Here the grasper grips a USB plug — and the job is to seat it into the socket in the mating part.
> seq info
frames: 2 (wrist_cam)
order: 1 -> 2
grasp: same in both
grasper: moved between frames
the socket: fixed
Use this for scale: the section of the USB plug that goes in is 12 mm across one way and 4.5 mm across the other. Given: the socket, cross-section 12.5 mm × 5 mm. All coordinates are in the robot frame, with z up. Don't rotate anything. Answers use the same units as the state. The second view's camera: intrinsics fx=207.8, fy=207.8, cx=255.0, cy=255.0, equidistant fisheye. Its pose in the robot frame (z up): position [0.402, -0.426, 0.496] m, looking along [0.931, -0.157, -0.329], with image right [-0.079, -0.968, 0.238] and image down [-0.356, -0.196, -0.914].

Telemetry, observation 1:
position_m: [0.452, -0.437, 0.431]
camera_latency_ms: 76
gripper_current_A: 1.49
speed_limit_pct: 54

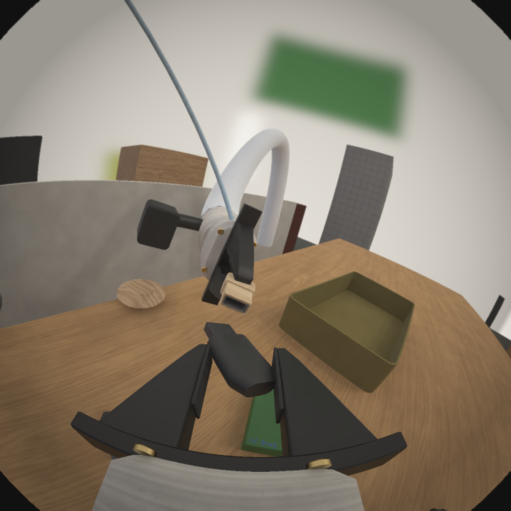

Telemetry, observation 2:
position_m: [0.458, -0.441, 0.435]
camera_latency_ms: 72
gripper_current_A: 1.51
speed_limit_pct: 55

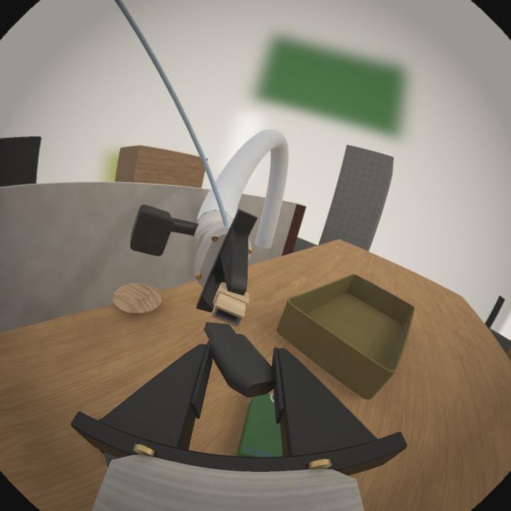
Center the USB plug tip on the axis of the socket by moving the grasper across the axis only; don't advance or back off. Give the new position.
[0.458, -0.445, 0.435]
